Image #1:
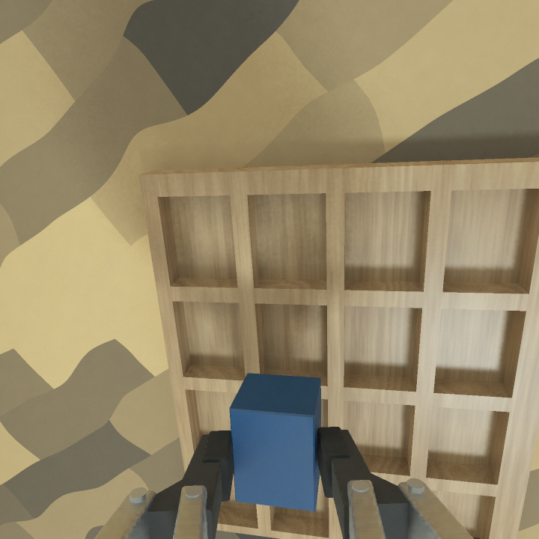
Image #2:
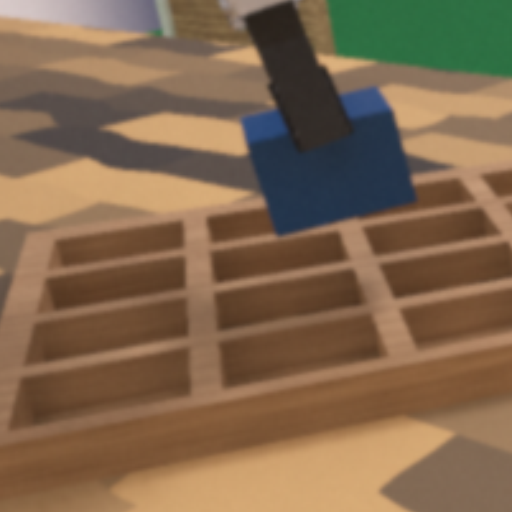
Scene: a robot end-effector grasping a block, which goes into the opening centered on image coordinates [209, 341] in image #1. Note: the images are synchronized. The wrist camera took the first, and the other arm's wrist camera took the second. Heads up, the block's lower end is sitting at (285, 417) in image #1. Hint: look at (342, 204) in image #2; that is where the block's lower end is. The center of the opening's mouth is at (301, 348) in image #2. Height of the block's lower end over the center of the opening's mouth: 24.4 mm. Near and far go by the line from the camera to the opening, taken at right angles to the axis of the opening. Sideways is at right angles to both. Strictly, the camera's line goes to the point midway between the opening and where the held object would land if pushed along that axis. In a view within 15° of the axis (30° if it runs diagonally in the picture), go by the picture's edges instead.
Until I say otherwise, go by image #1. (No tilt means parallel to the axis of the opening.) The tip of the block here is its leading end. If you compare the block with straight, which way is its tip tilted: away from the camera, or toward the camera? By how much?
Away from the camera, 5.1 degrees
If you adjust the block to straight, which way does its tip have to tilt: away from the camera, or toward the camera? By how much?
Toward the camera, 5.1 degrees
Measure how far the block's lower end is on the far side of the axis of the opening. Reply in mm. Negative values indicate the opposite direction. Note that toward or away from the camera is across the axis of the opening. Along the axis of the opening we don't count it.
2.5
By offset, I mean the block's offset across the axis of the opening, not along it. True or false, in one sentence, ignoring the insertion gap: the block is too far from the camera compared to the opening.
True, it is too far from the camera.
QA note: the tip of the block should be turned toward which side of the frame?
Left
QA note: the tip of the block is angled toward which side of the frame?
Right
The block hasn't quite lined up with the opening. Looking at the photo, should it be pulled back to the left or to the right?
It should be pulled back to the left.
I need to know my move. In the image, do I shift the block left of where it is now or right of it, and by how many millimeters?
Left of it, 42.1 mm
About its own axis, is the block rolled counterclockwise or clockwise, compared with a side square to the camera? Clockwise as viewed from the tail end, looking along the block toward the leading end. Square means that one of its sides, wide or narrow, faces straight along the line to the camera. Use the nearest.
Counterclockwise
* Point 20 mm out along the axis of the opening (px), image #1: (194, 365)
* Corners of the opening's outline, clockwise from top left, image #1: (172, 301), (239, 303), (245, 380), (183, 376)
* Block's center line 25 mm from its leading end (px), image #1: (273, 459)
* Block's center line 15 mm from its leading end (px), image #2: (326, 153)
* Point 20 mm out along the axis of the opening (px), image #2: (286, 276)
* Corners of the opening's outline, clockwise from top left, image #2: (217, 341), (371, 313), (389, 356), (222, 389)
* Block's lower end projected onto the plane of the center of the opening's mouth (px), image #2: (357, 286)
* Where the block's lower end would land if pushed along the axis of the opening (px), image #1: (293, 382)
